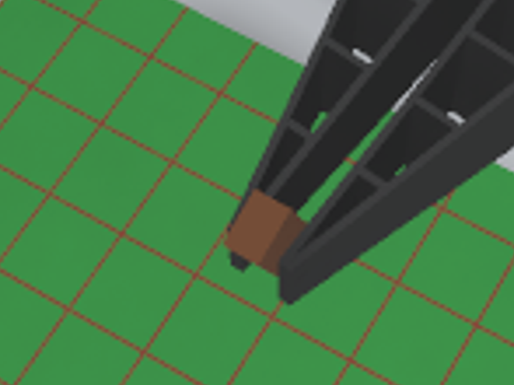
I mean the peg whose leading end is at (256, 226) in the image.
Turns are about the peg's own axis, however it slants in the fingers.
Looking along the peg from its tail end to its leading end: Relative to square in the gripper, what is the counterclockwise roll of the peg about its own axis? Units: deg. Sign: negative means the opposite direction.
-5

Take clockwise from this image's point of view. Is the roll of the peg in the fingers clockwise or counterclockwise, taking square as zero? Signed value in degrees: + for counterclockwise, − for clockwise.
5

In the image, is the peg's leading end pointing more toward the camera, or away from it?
Toward

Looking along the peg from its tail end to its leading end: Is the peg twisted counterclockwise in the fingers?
No
